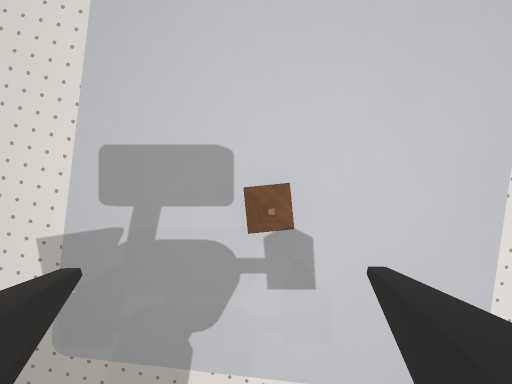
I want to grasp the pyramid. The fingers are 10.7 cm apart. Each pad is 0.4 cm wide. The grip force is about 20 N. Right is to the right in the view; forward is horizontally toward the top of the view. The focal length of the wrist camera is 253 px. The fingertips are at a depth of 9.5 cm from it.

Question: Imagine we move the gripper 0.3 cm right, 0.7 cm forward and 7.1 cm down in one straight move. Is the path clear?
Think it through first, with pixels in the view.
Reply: Path of the gripper's tip: (225, 270) to (241, 223)
Height above the table: 10.3 cm to 3.2 cm
Nothing is in the way.
Answer: Yes.

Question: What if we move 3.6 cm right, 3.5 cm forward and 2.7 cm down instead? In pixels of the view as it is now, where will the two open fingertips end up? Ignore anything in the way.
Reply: (193, 178) and (414, 178)

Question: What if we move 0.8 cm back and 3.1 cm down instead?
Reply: (124, 266) and (338, 265)

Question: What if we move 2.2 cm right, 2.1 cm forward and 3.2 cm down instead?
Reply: (169, 208) and (382, 208)
